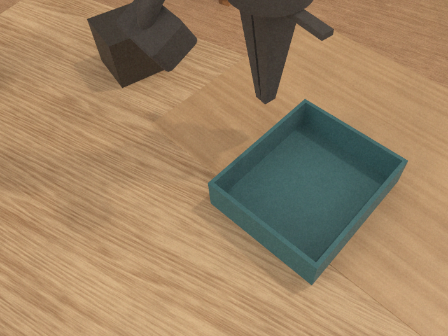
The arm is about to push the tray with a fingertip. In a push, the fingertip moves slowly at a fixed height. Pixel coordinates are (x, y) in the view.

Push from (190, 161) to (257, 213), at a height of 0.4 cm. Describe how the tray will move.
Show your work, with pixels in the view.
In the view, it goes mostly right.
The center of mass is at (307, 185). Projected to the push's height, it's at (306, 189).
The push's line passes below the center of mass.
Pushing right, below the center of mass, turns it counterclockwise.
Answer: It slides, and turns counterclockwise by about 25° (seen from above).
